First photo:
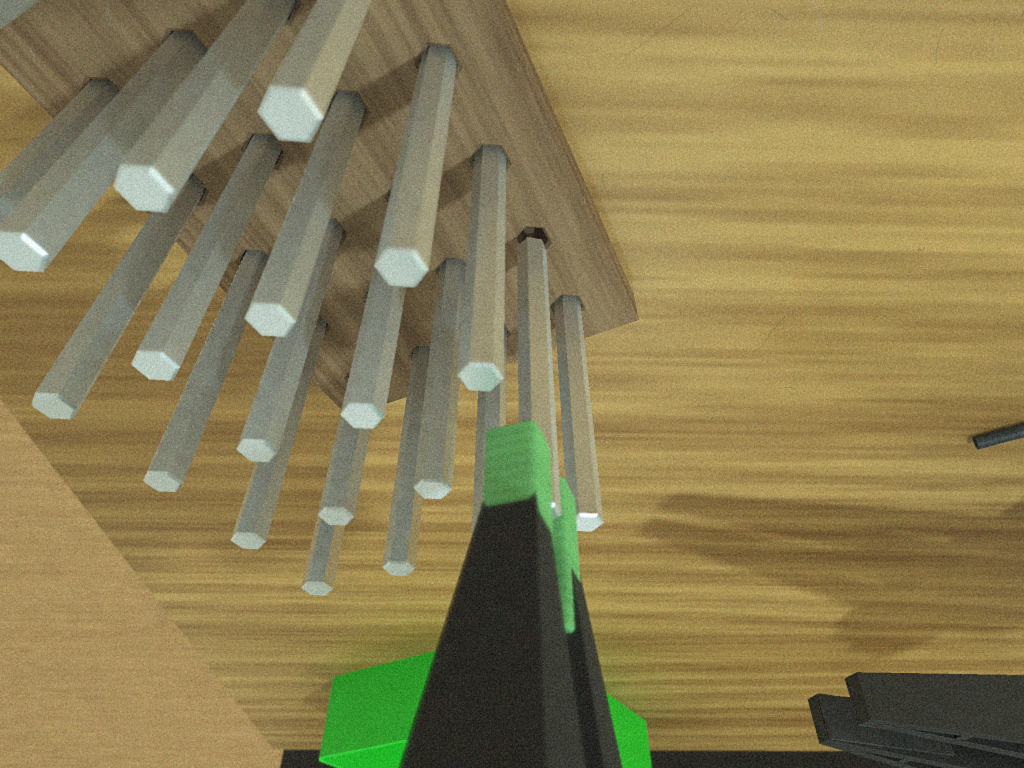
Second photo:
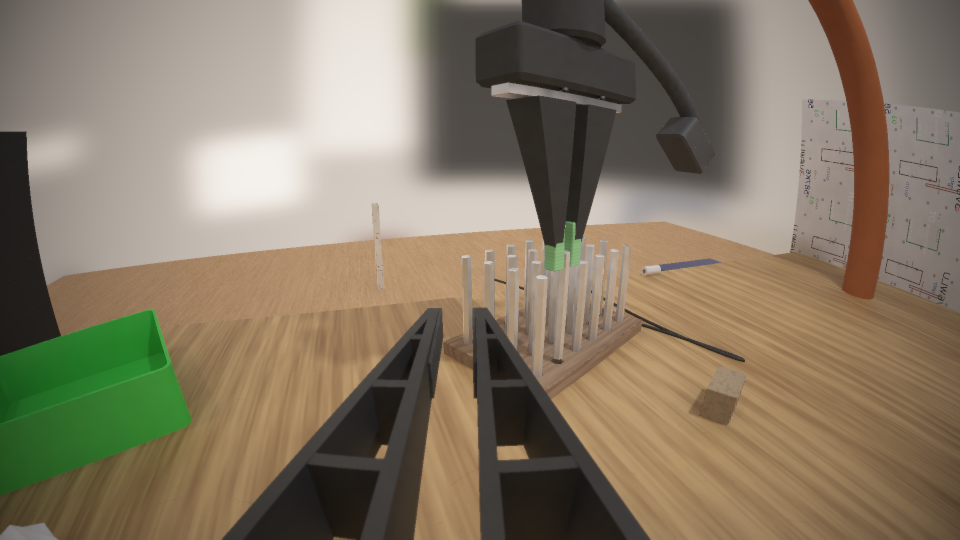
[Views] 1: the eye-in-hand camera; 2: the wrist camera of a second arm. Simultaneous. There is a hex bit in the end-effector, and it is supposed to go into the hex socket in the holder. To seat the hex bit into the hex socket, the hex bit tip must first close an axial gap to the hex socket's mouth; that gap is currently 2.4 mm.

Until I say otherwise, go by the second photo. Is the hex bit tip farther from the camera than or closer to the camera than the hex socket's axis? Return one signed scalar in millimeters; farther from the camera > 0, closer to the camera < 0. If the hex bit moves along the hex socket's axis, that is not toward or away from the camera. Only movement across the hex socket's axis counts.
0.1

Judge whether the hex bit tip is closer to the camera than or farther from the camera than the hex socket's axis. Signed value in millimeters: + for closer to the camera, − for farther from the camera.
-0.1

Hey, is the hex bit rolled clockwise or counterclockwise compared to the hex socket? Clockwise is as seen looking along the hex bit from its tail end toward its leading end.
clockwise

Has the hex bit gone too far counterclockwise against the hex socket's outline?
No

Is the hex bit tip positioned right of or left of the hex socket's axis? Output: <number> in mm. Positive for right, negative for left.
-0.2

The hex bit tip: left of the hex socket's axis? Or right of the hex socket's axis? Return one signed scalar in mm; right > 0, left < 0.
-0.2
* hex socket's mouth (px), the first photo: (532, 241)
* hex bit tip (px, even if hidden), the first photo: (531, 247)
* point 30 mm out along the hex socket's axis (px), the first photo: (535, 326)
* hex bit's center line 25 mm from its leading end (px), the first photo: (534, 318)
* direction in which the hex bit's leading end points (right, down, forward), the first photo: [0.00, -0.73, 0.69]
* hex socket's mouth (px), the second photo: (557, 360)
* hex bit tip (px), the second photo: (557, 357)
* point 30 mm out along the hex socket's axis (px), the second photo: (560, 320)
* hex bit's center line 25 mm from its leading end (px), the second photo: (560, 323)
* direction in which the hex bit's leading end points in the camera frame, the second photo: [0.01, 0.96, 0.29]
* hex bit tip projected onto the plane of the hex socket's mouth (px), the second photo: (557, 360)
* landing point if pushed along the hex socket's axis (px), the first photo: (531, 241)

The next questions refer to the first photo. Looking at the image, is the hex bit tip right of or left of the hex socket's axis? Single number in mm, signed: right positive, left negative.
-0.2
